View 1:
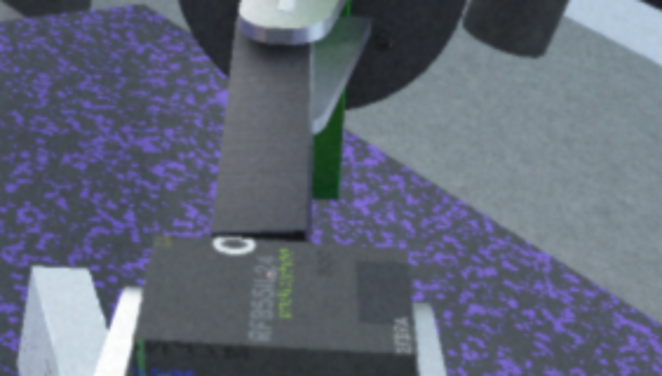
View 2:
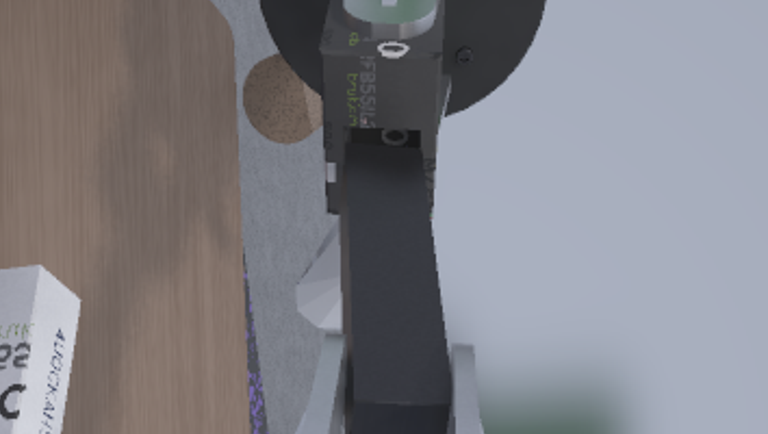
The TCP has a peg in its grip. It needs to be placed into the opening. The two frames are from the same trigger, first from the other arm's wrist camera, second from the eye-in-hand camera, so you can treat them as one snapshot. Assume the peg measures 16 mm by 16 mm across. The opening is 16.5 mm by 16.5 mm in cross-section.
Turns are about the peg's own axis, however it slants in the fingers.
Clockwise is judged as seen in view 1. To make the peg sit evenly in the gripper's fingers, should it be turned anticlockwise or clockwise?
Clockwise

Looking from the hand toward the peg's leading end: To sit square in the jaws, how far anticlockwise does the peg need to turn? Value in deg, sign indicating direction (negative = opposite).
4
